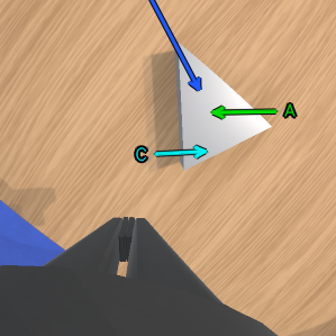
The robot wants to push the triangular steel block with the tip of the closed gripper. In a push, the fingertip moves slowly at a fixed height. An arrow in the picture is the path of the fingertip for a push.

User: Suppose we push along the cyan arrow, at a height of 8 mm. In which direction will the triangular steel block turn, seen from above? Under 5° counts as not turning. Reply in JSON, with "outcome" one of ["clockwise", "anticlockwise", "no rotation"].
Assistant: {"outcome": "anticlockwise"}
